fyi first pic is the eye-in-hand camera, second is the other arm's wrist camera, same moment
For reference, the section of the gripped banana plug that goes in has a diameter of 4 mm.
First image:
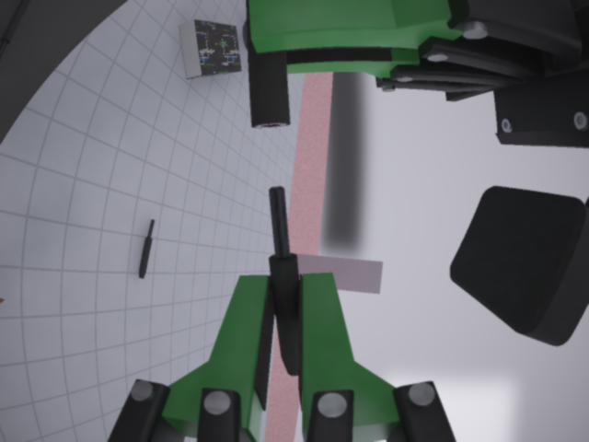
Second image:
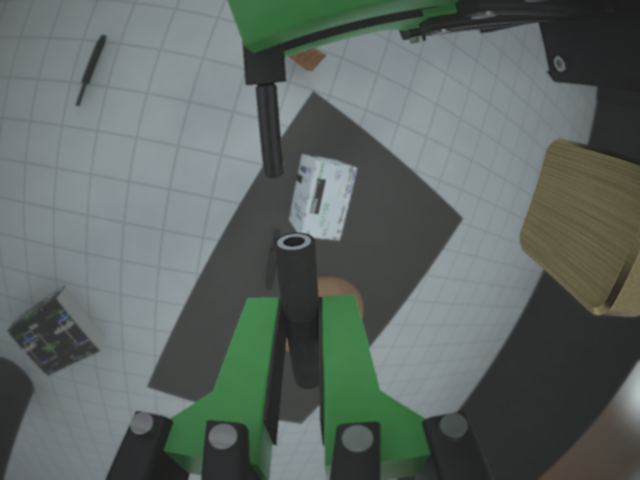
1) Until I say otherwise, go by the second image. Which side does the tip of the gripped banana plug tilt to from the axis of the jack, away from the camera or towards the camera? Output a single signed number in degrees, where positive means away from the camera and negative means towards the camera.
1
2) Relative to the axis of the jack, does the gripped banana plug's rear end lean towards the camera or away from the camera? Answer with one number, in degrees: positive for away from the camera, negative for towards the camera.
-1
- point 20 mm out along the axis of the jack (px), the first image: (277, 211)
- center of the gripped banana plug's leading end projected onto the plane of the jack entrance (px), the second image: (281, 242)
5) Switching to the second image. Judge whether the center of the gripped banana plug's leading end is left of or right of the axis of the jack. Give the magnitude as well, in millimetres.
3 mm left
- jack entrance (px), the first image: (270, 125)
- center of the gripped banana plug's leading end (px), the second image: (274, 176)
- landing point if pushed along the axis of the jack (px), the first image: (272, 126)
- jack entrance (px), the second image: (294, 241)
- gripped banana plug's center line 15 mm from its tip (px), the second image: (267, 99)
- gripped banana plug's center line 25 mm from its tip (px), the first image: (285, 281)
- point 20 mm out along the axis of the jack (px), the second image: (285, 147)
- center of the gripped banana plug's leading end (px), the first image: (276, 186)
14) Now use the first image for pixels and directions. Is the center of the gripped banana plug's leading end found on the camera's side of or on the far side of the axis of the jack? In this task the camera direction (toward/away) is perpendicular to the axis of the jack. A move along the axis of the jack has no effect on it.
far side
